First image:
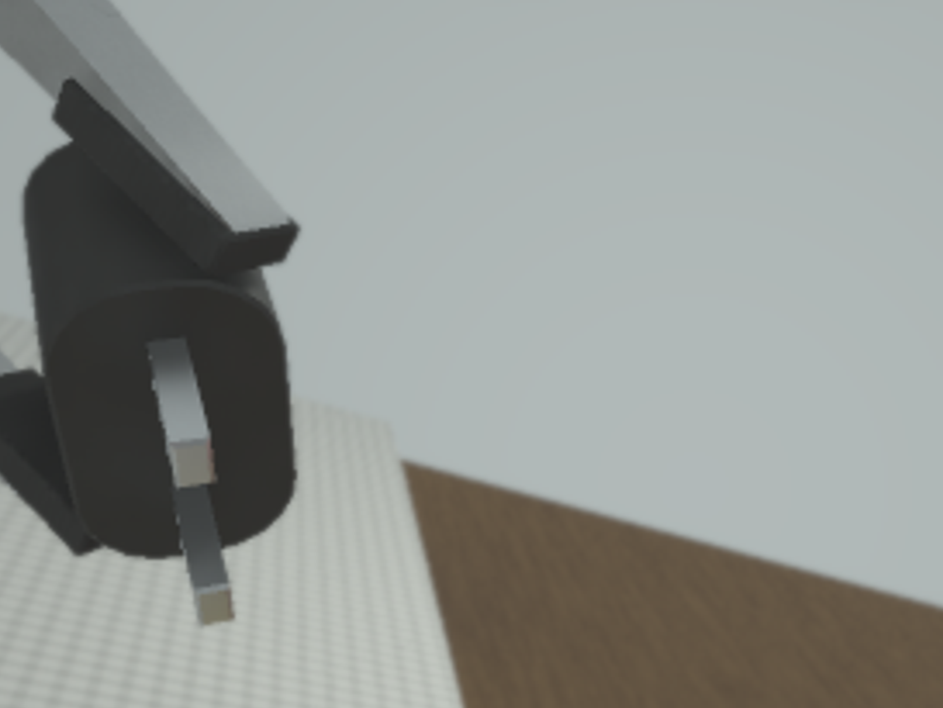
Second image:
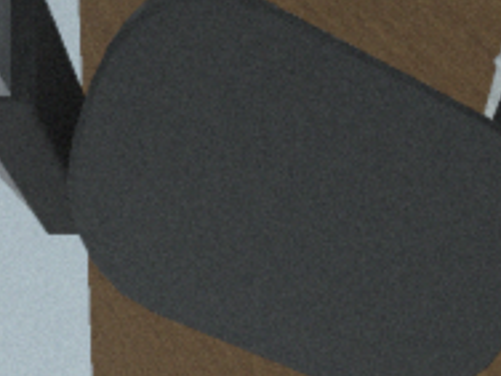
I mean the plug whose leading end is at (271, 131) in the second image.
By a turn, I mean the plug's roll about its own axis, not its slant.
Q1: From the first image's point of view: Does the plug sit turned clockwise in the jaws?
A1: no
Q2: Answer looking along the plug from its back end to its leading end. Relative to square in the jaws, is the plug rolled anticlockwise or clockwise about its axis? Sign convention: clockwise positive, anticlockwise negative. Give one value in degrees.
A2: 24
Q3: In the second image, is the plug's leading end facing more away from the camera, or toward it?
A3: away
